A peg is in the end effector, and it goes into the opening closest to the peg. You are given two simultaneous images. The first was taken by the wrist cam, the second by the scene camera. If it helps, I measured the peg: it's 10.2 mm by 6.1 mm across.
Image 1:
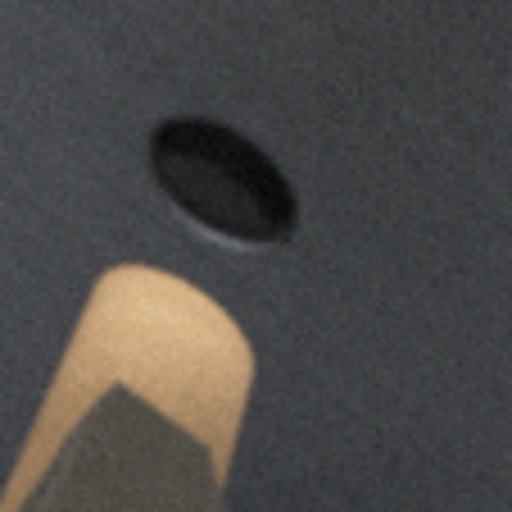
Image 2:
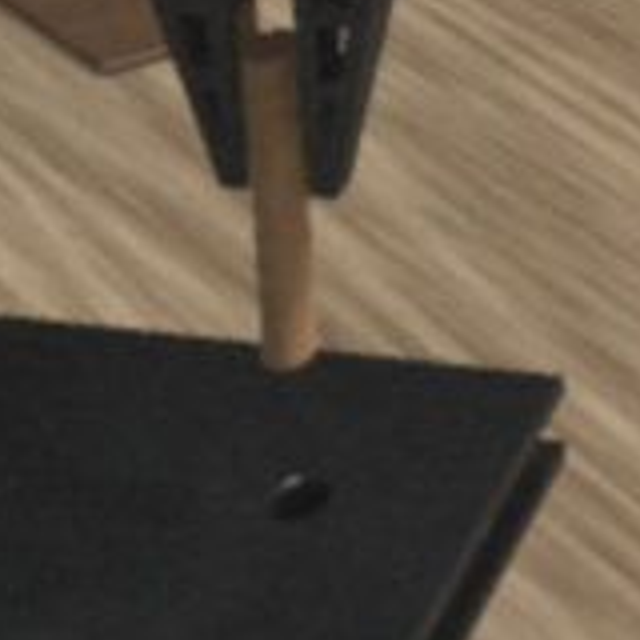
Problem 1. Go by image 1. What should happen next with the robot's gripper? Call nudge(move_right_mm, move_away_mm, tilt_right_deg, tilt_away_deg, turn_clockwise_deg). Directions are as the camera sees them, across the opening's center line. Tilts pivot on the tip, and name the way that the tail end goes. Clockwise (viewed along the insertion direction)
nudge(-0.2, 0.1, 0, 1, 0)
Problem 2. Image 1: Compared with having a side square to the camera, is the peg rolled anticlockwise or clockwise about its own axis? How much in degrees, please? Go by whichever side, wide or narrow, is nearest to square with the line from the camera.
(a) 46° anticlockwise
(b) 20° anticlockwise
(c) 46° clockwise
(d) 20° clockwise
d
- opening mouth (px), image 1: (220, 184)
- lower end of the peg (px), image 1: (173, 333)
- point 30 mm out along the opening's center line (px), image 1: (141, 419)
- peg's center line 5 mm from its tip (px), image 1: (158, 375)
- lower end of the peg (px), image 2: (290, 350)
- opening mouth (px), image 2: (300, 498)
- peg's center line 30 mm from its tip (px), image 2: (275, 116)
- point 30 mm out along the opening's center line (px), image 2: (283, 279)
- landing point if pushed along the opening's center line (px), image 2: (301, 498)
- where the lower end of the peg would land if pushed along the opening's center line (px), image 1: (223, 184)
